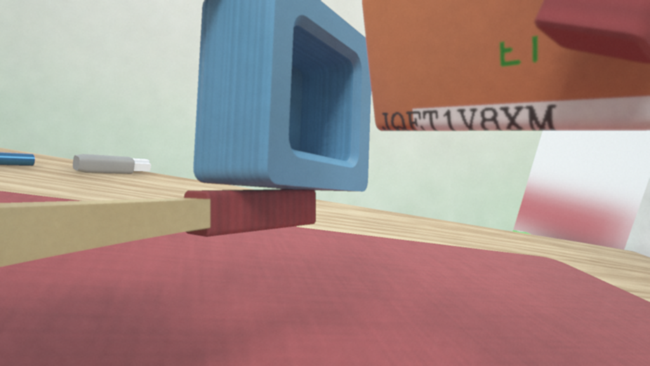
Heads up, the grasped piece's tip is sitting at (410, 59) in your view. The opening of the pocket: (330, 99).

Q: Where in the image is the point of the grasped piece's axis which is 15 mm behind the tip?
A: (467, 50)

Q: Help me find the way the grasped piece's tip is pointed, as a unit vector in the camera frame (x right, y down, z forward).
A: [-0.65, -0.10, 0.75]

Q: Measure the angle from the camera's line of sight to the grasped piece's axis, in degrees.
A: 54

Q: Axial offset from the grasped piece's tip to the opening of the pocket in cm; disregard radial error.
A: 2.26 cm

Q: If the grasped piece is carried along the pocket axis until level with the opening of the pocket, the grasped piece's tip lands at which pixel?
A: (332, 73)

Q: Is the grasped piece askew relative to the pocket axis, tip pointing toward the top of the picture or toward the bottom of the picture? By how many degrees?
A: 1° up

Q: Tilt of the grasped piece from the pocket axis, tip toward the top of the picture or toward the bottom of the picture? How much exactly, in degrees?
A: 1° up

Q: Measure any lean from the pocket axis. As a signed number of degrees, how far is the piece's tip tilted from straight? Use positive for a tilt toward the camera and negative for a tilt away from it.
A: -17°

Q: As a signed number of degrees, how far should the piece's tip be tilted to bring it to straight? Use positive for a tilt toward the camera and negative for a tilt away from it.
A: +17°

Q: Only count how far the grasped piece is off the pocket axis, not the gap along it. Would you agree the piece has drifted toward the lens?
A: No

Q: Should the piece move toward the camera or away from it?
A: toward

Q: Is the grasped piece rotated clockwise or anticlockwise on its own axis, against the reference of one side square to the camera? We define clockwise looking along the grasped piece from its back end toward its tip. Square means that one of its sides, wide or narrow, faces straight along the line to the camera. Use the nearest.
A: clockwise

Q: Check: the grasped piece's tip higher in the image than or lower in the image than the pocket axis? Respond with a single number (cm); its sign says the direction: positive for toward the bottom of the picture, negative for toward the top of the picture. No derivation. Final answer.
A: -0.68

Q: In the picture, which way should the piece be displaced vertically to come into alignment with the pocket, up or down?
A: Down

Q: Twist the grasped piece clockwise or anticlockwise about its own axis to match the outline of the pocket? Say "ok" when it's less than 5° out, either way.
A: clockwise

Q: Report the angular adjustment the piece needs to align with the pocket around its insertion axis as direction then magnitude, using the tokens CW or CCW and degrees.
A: CW 20

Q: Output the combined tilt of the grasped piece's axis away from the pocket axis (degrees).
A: 17
